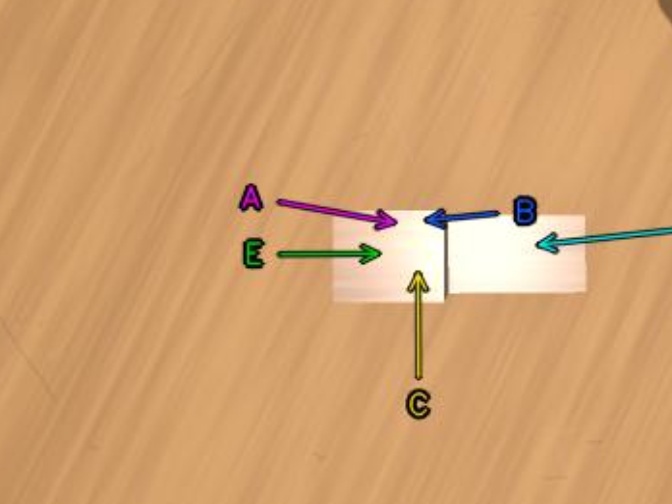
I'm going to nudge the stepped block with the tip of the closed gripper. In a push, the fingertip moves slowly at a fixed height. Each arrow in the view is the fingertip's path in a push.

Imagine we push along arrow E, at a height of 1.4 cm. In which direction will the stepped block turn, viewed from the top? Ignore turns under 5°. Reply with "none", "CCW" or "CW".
none
